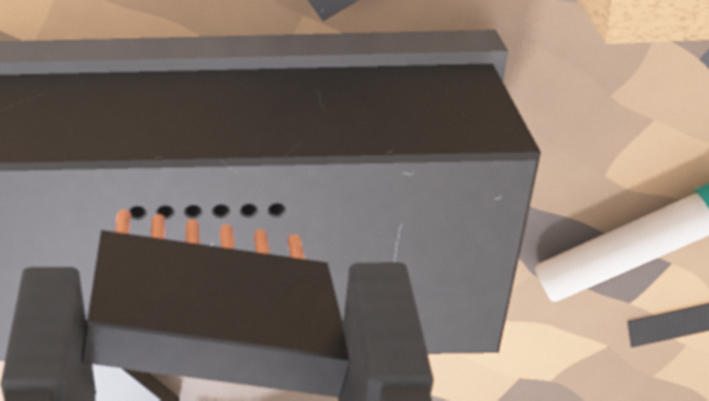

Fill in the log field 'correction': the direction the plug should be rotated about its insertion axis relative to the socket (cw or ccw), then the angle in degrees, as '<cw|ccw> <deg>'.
ccw 11

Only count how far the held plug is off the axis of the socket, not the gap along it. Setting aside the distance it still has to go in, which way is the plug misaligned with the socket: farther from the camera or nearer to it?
Nearer

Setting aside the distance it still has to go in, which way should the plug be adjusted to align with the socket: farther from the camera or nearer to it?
Farther

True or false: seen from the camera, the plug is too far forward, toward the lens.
True

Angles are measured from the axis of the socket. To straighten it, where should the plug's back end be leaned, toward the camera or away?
It should be leaned away from the camera.

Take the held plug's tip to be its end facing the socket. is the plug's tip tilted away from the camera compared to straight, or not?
yes

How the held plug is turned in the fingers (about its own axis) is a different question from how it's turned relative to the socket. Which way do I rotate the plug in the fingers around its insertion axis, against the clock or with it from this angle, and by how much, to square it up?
Against the clock, 11°

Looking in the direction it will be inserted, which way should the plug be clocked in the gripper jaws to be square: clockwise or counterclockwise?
Counterclockwise

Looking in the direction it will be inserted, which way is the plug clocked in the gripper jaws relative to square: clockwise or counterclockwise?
Clockwise
